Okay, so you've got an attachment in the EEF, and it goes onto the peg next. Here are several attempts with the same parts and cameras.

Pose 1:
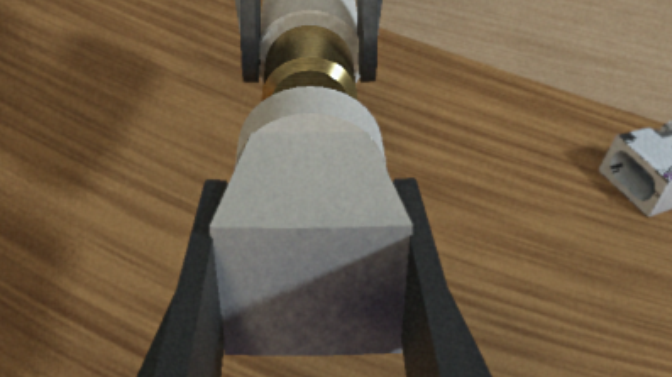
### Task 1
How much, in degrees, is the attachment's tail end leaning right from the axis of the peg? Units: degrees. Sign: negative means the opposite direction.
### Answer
0
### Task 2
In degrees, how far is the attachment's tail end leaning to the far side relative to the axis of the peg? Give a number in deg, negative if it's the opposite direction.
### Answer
0
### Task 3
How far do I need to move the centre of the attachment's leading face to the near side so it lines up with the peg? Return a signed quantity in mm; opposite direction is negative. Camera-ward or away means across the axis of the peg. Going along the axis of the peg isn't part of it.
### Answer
0
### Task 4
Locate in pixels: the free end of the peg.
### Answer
(309, 104)
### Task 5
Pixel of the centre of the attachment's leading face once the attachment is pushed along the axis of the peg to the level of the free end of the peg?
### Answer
(309, 104)

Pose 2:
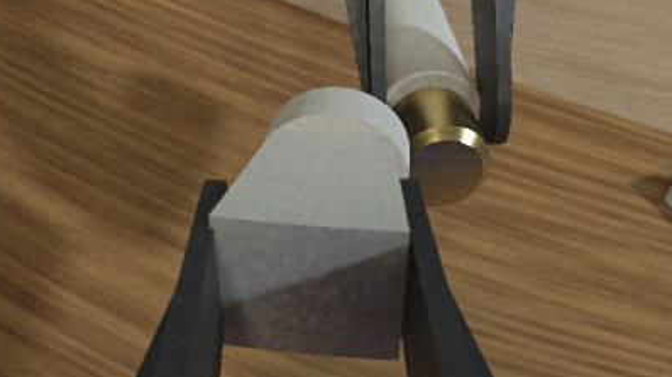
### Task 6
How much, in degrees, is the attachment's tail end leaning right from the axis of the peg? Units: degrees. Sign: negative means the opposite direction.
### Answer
-8
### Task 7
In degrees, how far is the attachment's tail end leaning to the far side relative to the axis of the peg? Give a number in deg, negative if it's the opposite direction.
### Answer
-2
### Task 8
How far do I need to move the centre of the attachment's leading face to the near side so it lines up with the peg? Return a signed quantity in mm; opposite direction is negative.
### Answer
-13
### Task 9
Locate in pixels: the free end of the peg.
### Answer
(443, 173)
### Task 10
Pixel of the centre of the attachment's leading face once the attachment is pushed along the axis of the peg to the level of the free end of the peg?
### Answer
(336, 137)

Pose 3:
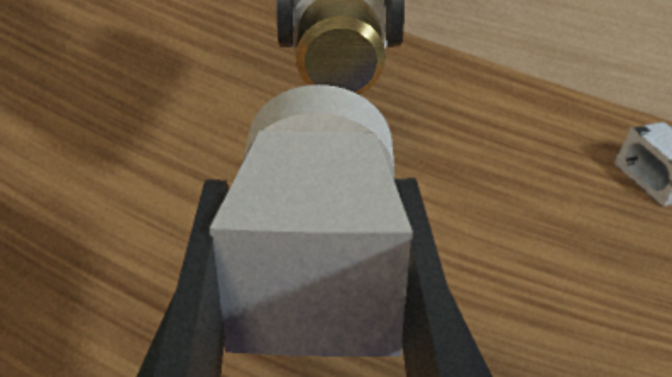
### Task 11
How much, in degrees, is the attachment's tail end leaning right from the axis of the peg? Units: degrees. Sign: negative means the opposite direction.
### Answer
-1
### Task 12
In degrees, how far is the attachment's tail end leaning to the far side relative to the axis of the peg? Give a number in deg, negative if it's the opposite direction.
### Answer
+4
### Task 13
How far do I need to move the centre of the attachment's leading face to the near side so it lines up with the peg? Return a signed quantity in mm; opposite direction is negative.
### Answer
+4
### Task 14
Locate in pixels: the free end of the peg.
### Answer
(340, 62)
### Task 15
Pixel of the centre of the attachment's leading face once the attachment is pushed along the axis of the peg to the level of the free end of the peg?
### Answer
(320, 80)

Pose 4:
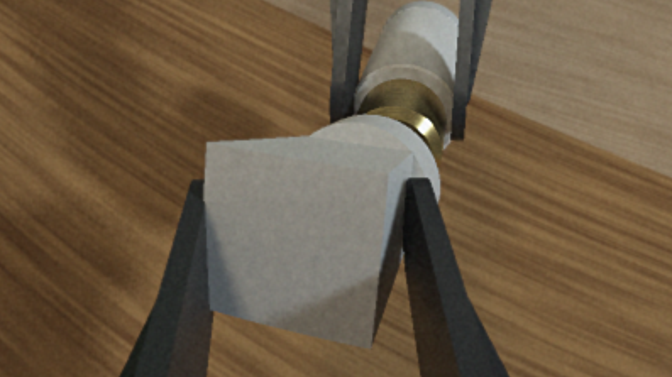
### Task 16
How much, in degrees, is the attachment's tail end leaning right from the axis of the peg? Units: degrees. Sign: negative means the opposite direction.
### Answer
-12
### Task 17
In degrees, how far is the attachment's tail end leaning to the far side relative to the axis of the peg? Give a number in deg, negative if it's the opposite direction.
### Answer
-12
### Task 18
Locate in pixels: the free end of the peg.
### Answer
(392, 154)
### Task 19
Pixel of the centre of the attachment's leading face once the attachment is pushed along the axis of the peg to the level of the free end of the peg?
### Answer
(379, 153)

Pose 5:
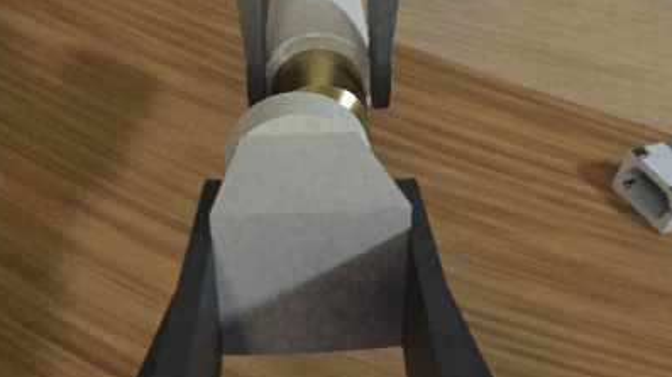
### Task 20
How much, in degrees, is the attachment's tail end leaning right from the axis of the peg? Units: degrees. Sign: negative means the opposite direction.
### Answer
+4
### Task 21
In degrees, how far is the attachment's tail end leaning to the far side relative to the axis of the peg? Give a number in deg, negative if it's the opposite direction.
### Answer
-5
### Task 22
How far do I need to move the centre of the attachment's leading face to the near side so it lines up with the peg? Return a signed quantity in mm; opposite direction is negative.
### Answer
+1
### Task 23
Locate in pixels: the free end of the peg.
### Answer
(319, 134)
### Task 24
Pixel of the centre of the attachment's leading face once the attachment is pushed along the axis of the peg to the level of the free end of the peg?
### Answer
(297, 136)

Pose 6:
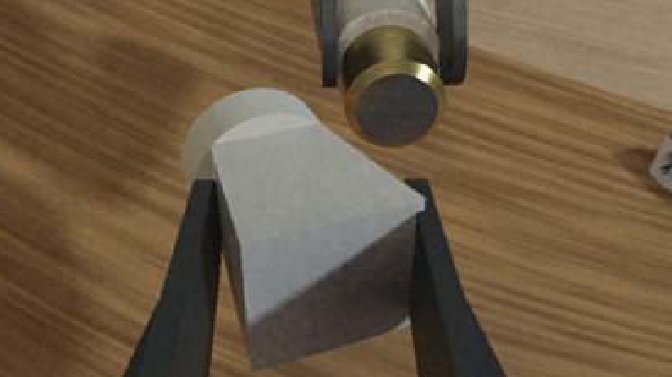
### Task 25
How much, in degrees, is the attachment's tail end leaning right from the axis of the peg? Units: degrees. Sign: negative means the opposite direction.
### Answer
+21
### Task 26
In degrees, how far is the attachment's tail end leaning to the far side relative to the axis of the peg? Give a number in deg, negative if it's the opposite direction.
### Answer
+1
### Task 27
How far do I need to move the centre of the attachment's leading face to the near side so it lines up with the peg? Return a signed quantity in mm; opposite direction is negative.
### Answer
+3
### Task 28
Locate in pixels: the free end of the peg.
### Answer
(397, 110)
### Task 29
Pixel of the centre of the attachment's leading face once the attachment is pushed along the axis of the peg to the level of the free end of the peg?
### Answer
(253, 130)

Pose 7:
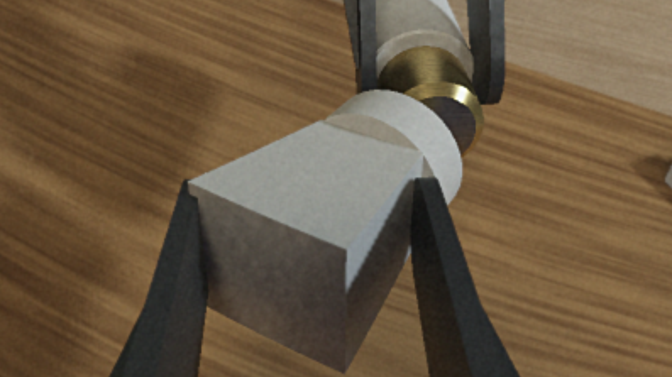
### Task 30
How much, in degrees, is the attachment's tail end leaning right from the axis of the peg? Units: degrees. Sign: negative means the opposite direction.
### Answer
-33
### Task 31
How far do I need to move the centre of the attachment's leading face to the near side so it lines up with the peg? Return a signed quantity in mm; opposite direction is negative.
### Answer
-2
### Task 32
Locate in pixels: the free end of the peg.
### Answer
(435, 131)
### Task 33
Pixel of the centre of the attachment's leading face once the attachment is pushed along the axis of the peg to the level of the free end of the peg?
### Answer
(391, 133)

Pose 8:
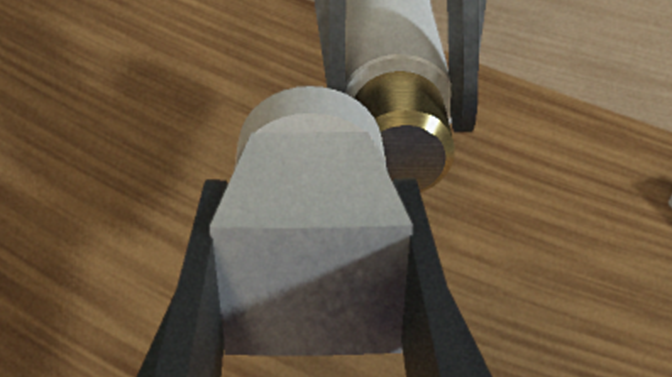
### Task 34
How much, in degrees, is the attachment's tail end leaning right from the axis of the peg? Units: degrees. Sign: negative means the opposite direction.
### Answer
+3
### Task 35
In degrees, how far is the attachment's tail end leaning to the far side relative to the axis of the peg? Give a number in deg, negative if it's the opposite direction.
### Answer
0
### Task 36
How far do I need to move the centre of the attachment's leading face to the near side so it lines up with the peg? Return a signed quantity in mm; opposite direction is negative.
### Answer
-4
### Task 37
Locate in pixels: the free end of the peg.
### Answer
(403, 160)
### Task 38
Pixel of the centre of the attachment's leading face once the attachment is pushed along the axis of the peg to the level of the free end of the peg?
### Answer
(310, 145)
